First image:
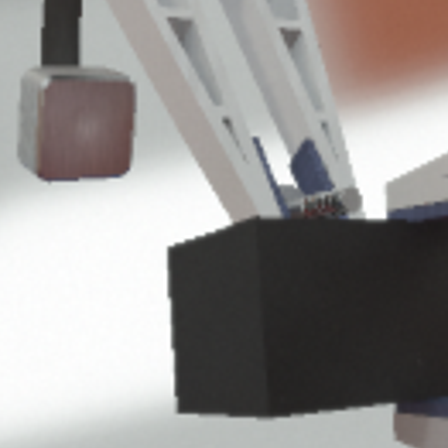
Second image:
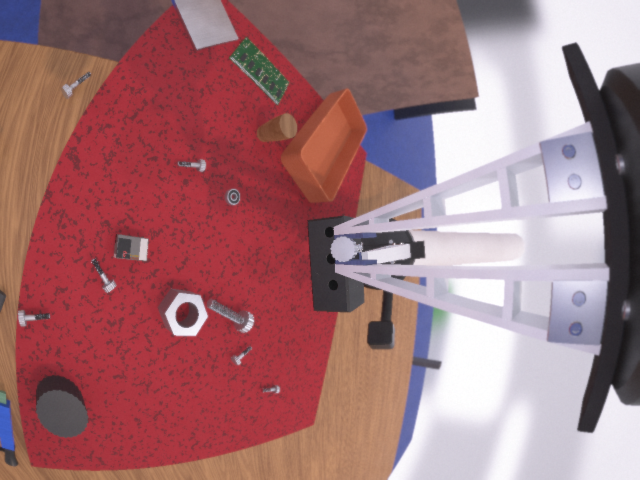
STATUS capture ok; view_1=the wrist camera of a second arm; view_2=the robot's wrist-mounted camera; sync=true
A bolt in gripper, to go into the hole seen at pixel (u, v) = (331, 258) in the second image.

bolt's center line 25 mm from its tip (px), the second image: [344, 249]
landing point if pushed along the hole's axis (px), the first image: [361, 196]
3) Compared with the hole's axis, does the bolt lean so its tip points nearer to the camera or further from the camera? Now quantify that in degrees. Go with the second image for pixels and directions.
further, 3.3°
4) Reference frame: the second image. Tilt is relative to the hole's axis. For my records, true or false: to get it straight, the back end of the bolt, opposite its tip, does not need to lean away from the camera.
False
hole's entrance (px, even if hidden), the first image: [344, 303]
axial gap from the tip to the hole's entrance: 3 mm
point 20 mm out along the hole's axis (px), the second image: [315, 261]
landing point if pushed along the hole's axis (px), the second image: [360, 248]
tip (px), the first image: [352, 199]
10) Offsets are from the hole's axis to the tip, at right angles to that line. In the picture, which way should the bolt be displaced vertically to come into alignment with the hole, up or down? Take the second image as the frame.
Down
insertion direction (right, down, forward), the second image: [0.43, 0.03, 0.90]
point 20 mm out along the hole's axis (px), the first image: [285, 312]
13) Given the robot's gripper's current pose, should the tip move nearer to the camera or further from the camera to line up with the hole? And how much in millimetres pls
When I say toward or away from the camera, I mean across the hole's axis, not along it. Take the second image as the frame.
further, 19 mm
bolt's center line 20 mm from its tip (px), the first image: [294, 211]
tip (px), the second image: [358, 248]
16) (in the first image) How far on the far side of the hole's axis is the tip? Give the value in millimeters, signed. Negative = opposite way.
8
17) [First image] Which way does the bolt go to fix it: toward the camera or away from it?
Toward the camera, 8 mm.
